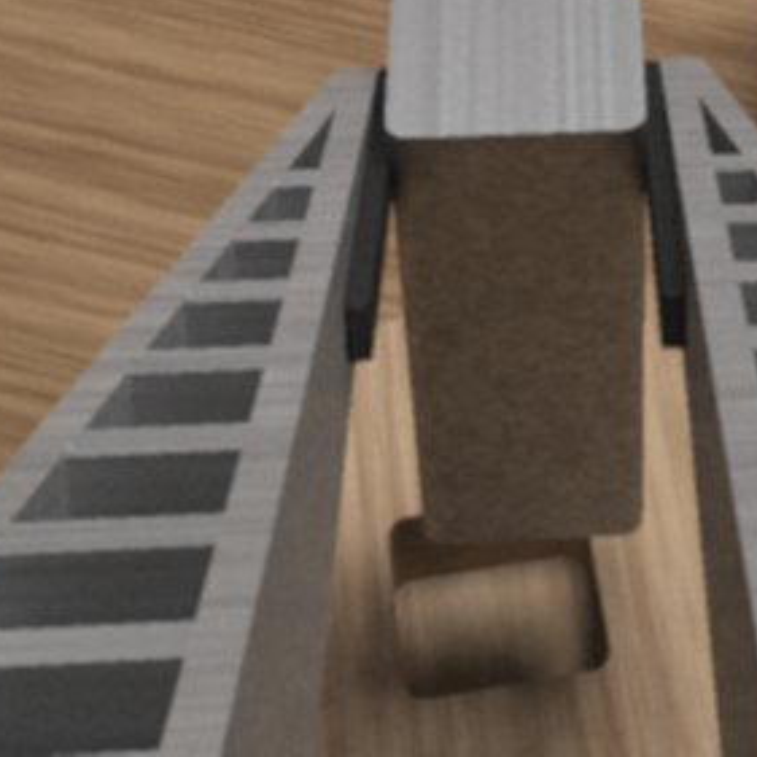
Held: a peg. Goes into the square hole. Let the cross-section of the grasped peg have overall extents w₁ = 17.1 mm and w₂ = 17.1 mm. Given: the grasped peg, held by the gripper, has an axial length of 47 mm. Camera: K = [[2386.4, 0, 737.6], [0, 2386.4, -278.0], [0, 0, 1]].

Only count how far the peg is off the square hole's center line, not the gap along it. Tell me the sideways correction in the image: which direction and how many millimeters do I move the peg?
Left, 3.4 mm
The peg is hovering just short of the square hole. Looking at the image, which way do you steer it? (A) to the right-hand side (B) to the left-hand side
B
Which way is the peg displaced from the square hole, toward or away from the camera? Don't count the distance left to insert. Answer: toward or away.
toward
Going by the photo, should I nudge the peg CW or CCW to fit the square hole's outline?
Nudge it 8° CCW.
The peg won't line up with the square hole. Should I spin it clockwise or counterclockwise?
Spin it 8° counterclockwise.
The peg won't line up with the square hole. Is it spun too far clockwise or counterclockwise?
It's spun 8° too far clockwise.
